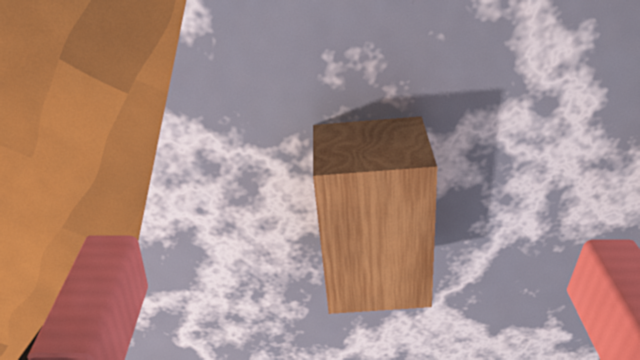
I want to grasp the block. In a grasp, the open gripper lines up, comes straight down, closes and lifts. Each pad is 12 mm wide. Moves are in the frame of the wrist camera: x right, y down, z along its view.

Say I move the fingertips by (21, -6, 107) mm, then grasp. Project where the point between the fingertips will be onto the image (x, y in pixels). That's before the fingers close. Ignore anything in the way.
(396, 208)

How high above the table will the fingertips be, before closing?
20 mm

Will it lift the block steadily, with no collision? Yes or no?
Yes

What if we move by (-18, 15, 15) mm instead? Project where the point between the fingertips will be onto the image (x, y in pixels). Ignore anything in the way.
(276, 321)

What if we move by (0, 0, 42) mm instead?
(349, 241)

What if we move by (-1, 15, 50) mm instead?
(344, 289)

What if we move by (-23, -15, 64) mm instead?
(272, 186)

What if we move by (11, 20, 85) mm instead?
(375, 286)

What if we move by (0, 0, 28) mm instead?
(352, 247)

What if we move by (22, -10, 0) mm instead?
(472, 212)
